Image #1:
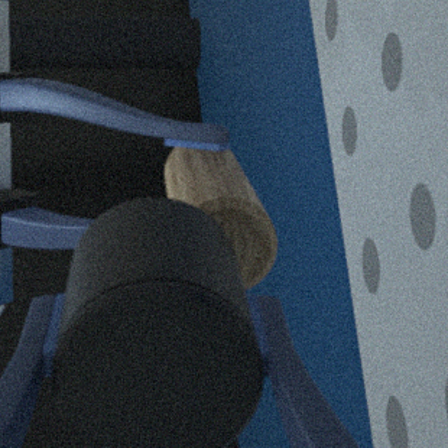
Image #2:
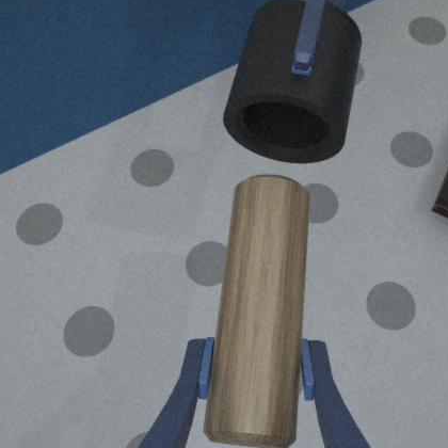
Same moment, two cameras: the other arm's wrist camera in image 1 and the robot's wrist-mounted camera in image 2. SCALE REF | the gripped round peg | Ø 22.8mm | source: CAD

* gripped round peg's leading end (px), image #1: x=228, y=249
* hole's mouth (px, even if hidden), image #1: x=154, y=274
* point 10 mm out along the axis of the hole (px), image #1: x=153, y=252
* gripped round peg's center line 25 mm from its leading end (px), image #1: x=216, y=214
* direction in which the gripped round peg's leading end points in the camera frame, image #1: [0.03, 0.14, -0.99]
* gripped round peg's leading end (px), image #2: x=272, y=189
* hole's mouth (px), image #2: x=283, y=131
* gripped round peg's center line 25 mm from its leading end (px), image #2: x=265, y=268
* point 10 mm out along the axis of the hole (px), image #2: x=276, y=162
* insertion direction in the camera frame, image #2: [0.21, -0.87, 0.45]
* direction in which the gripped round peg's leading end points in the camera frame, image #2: [0.09, -0.88, 0.46]
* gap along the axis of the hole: 0.010 m
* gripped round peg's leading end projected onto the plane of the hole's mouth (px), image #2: x=279, y=159
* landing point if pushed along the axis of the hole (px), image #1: x=233, y=272

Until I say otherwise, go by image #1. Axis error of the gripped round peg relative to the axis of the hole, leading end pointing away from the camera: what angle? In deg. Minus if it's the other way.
-7

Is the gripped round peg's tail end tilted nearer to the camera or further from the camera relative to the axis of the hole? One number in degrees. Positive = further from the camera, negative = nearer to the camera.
7

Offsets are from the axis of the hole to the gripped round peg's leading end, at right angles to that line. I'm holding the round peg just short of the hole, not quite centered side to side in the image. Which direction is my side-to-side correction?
Leftward.

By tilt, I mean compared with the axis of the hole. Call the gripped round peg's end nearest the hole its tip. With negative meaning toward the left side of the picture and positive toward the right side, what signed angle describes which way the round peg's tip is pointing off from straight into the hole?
+2°

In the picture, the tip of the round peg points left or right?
right
